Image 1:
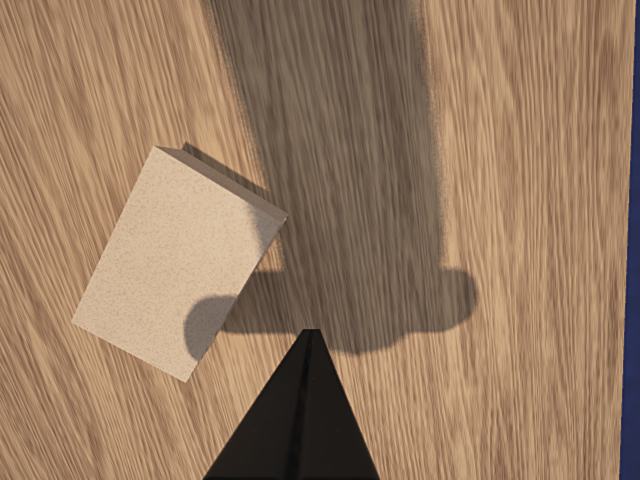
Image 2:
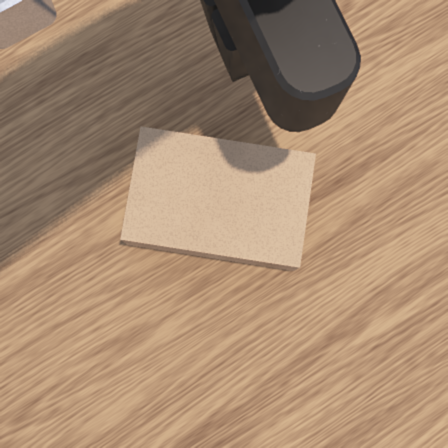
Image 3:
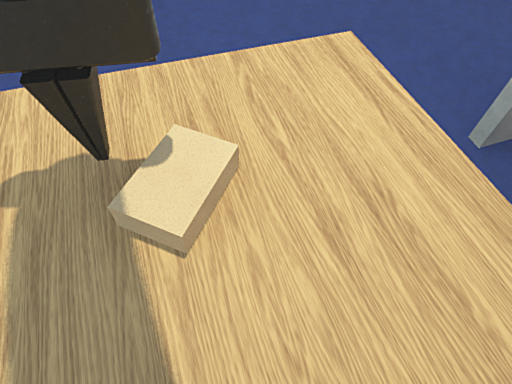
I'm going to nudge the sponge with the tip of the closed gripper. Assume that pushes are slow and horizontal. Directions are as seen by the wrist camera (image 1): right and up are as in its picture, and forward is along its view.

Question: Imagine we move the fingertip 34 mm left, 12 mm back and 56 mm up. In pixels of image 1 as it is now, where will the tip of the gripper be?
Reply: [245, 237]

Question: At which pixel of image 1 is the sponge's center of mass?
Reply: [184, 265]

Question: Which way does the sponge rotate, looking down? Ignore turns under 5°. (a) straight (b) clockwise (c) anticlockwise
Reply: c
